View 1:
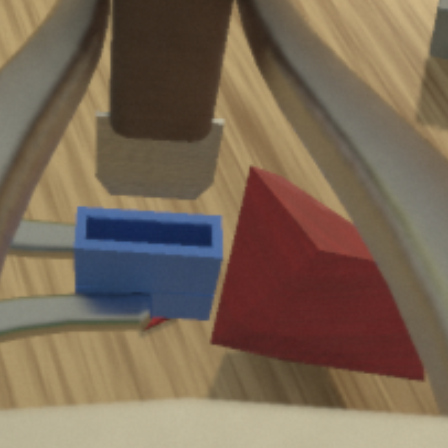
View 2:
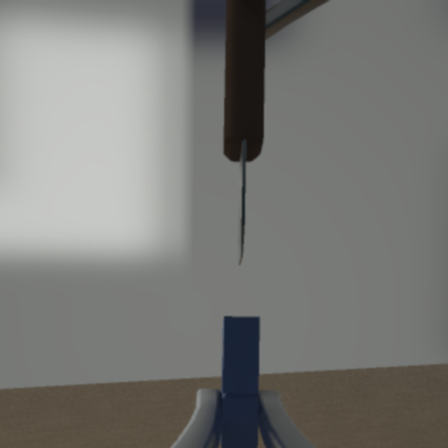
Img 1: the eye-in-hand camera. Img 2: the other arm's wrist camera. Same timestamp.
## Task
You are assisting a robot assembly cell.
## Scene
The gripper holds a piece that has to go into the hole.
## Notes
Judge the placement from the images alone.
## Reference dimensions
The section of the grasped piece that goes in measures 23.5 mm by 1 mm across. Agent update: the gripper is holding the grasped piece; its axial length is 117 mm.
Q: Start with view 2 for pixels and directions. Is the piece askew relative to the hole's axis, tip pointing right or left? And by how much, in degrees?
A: 0 deg
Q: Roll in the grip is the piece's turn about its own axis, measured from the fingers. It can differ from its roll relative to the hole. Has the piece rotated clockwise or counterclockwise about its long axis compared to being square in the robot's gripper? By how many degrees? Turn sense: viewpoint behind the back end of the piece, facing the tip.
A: 0 deg
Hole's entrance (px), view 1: [148, 231]
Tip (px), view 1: [152, 196]
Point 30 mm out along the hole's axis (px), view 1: [155, 166]
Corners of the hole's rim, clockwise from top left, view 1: [86, 216], [211, 225], [212, 246], [85, 238]
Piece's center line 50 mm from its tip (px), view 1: [165, 64]
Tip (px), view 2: [240, 261]
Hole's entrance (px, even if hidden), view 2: [239, 318]
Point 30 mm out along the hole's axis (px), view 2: [241, 217]
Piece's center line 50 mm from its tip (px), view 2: [243, 94]
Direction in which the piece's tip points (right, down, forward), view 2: [-0.02, 1.00, -0.05]
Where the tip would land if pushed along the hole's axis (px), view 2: [239, 318]
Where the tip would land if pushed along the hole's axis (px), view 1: [148, 231]
